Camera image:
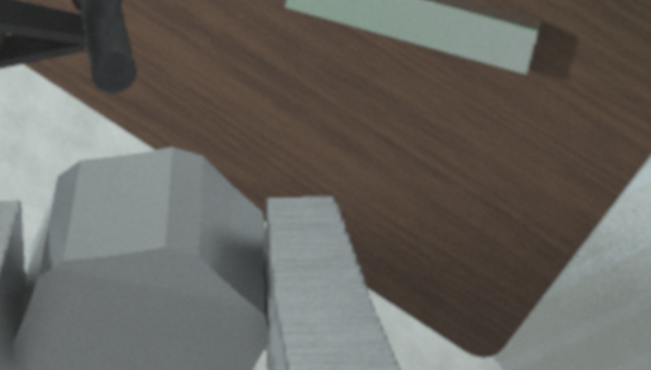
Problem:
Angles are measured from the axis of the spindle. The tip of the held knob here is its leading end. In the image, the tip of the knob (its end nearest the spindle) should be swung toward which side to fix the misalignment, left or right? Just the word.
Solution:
left
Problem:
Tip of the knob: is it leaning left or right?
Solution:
Right.
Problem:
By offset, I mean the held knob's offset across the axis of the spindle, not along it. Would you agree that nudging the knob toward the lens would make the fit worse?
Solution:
Yes
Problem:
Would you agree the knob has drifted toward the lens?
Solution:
Yes
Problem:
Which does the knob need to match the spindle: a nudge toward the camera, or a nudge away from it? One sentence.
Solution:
It needs a nudge away from the camera.
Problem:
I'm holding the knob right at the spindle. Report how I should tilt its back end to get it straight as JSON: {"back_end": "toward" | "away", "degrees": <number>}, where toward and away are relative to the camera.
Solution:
{"back_end": "toward", "degrees": 8}
